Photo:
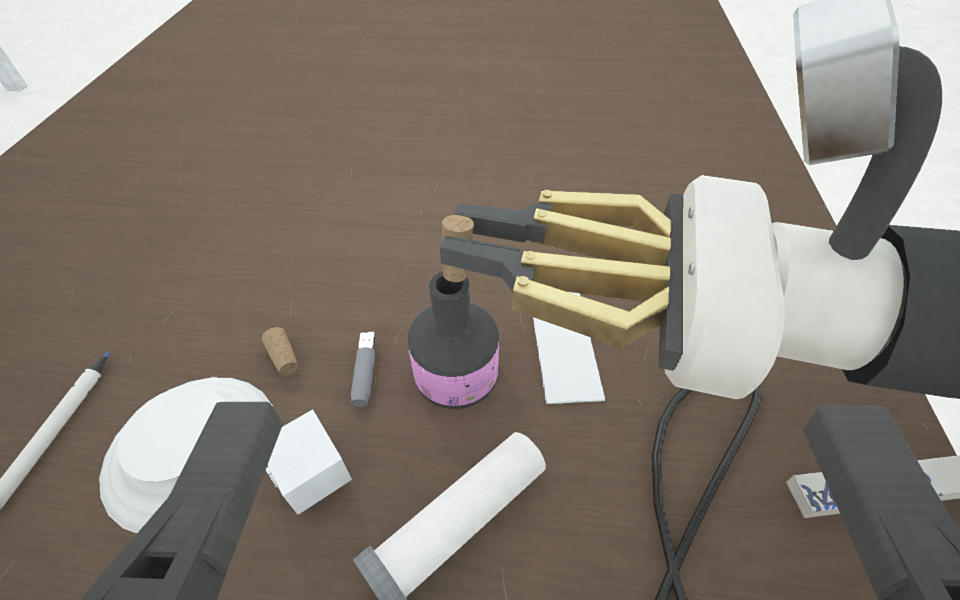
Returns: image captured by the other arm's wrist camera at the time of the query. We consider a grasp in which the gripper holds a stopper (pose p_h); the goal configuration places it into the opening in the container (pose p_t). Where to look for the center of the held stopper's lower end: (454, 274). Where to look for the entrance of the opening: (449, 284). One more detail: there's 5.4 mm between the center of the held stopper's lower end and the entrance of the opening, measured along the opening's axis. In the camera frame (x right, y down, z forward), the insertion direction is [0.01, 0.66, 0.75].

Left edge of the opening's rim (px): (435, 285)
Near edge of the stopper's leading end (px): (455, 282)
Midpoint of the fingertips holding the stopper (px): (450, 232)
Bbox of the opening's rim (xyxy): [435, 274, 463, 294]
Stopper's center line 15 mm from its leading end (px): (456, 249)
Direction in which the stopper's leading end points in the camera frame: [-0.08, 0.76, 0.65]
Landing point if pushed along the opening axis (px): (455, 282)

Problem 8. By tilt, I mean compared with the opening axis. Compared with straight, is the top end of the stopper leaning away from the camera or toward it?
Away

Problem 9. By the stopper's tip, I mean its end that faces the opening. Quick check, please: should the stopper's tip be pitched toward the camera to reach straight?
No

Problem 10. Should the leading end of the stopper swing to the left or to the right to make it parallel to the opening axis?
Right

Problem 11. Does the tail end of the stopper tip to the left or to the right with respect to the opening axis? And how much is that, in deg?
Right, 6°
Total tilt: 10°
